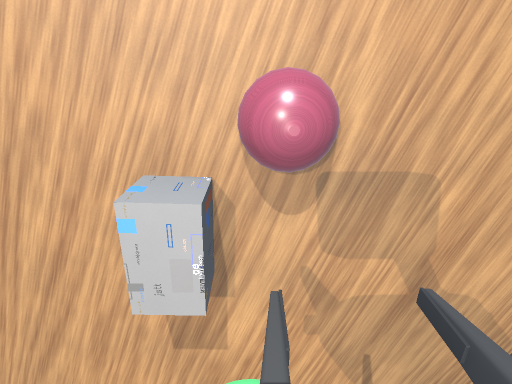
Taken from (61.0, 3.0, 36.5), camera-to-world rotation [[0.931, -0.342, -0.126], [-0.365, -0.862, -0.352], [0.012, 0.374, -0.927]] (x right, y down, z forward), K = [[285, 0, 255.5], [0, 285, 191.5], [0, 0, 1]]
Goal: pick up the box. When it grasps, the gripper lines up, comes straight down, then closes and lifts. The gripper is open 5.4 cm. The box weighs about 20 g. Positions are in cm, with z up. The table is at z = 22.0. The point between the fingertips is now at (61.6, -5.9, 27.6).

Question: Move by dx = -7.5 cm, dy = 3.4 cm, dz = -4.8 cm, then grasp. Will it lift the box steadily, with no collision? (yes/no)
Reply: yes
